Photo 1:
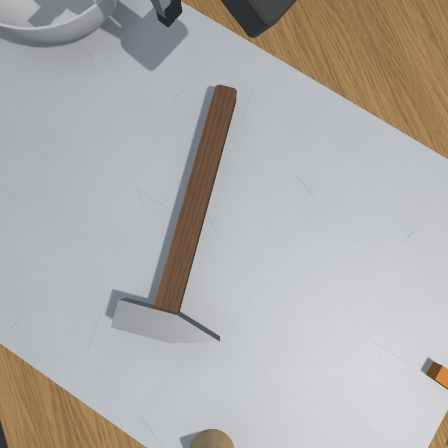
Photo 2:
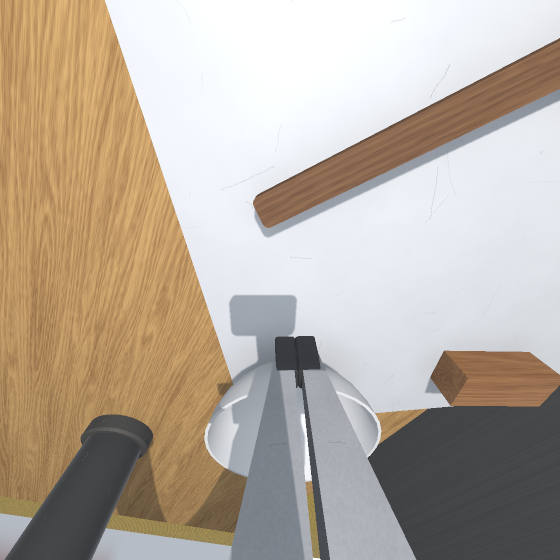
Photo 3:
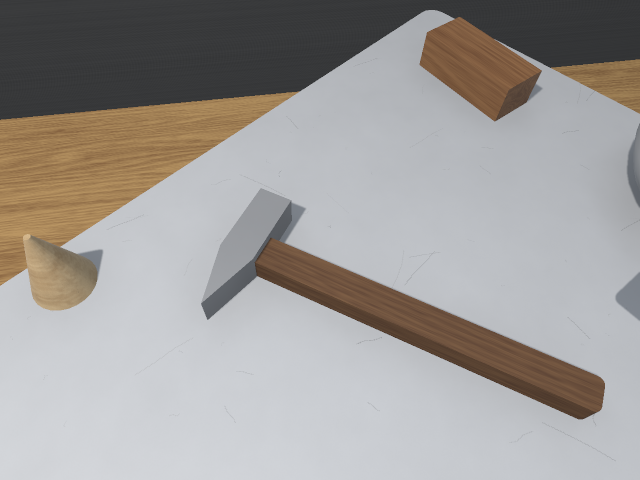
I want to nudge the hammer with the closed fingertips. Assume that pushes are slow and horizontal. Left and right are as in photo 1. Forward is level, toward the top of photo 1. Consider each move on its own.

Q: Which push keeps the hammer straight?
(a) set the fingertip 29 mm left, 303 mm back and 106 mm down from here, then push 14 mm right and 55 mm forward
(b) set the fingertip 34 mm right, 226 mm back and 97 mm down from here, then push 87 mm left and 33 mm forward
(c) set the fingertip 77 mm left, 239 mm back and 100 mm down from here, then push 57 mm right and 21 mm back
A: (a)

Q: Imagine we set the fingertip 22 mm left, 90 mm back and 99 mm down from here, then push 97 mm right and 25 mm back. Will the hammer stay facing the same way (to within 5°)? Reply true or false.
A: false

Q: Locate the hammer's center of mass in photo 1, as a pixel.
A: (164, 304)

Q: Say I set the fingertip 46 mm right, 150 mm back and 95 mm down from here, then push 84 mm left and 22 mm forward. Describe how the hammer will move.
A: It slides, and turns counterclockwise by about 35° (seen from above).

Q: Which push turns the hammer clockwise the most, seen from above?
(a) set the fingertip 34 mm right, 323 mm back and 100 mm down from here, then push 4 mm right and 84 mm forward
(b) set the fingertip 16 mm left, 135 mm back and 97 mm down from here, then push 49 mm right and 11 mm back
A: (b)

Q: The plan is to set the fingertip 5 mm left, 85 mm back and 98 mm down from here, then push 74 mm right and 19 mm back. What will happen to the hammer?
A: It slides, and turns clockwise by about 20° (seen from above).

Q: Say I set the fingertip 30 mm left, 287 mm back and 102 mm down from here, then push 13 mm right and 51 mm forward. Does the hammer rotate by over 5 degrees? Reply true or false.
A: false

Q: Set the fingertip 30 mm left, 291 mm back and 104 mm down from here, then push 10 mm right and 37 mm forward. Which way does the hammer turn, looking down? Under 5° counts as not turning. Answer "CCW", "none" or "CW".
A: none

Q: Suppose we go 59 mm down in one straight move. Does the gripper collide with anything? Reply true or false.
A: false
